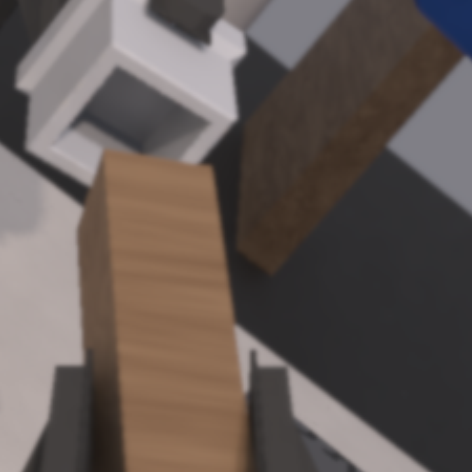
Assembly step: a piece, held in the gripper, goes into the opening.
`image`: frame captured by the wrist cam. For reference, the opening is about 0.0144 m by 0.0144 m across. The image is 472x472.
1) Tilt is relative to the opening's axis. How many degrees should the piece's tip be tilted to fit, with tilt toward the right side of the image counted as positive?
3°
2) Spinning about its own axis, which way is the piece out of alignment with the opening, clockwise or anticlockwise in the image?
It's out anticlockwise.
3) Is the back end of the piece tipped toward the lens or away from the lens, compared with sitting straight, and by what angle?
Away from the lens, 8°
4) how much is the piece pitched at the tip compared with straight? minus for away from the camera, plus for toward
+8°
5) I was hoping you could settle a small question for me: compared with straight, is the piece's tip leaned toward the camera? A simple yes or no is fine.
Yes
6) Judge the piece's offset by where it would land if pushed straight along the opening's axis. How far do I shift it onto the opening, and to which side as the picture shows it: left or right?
1 mm to the left
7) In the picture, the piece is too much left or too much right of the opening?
Too much right
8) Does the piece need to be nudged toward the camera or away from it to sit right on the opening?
Away from it
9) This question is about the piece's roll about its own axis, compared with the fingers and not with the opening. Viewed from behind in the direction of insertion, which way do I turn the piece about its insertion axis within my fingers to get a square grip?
Anticlockwise
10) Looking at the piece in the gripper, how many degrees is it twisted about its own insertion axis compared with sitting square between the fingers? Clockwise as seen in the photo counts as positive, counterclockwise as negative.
16°
